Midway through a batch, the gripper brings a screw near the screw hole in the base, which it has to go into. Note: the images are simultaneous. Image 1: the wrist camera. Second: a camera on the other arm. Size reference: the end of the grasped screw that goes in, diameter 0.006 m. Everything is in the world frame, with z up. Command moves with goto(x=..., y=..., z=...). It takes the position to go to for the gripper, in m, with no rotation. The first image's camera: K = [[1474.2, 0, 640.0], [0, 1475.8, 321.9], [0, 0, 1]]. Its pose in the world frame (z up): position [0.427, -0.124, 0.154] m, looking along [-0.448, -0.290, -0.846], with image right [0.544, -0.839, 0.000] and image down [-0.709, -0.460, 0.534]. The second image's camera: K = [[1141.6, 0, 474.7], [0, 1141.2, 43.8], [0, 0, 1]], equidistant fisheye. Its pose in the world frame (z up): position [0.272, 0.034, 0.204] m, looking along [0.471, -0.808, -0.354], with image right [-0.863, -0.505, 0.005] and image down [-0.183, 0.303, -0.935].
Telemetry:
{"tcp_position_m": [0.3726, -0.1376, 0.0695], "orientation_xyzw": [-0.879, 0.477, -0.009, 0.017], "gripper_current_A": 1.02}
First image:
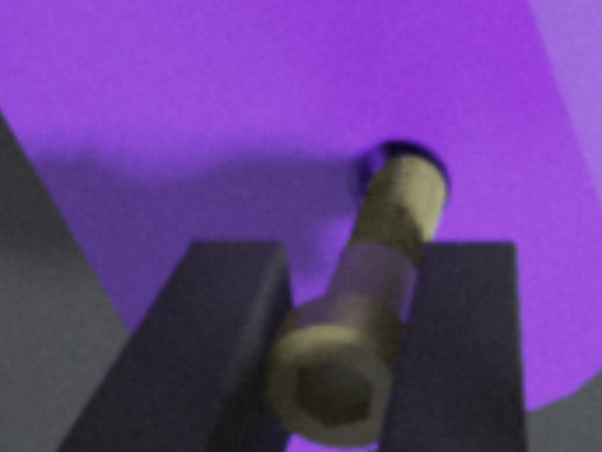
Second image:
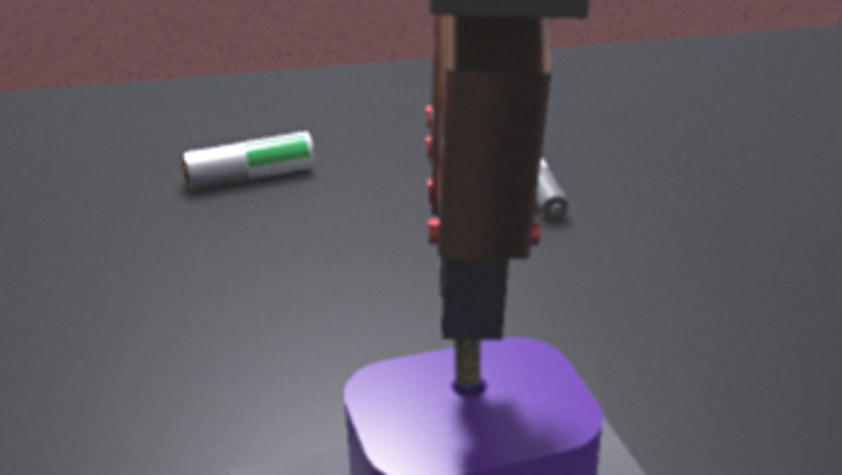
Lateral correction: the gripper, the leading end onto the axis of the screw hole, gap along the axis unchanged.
goto(x=0.3718, y=-0.1369, z=0.0695)
